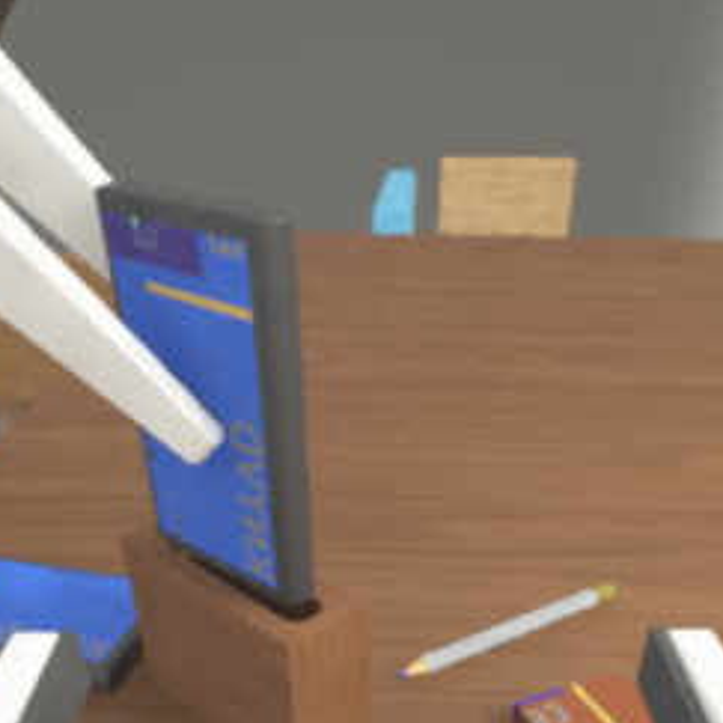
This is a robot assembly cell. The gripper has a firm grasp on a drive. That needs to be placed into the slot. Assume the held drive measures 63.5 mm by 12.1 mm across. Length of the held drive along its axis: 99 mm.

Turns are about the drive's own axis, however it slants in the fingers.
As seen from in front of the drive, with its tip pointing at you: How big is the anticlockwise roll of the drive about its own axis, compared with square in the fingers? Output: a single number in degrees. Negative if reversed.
27
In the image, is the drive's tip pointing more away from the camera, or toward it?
Away
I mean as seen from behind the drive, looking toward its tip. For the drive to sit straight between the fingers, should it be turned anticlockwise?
Yes
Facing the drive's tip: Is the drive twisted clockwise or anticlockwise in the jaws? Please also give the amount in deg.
Anticlockwise, 27°
